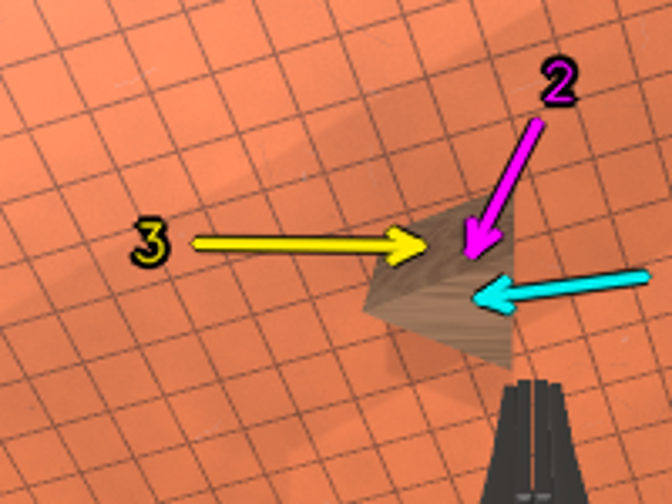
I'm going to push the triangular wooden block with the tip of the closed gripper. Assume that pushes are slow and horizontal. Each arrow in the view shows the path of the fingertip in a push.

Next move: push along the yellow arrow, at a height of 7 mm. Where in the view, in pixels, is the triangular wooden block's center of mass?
[466, 271]

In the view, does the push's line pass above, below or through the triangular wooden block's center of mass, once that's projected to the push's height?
Through it

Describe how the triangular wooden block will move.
It slides along with almost no turn.
